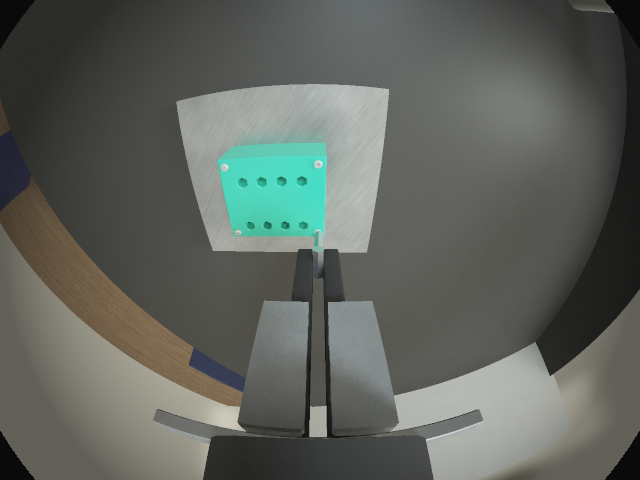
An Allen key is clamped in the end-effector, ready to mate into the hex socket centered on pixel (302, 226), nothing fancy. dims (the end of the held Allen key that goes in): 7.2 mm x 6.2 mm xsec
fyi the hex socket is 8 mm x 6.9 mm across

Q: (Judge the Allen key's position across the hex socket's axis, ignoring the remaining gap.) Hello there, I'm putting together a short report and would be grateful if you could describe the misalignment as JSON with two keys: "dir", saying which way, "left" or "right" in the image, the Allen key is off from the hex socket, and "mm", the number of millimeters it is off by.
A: {"dir": "right", "mm": 12.7}
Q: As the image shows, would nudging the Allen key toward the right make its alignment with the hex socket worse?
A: Yes
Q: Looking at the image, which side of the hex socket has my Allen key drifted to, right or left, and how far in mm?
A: Right, 12.7 mm
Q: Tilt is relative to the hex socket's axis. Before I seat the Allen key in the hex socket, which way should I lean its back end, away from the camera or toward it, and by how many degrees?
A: Away from the camera, by 8 degrees.
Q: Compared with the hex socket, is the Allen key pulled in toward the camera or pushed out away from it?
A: Pushed out
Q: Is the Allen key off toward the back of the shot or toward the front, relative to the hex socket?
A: Toward the back
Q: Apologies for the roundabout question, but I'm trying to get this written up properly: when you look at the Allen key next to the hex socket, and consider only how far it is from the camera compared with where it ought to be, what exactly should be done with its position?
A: Move it closer to the camera
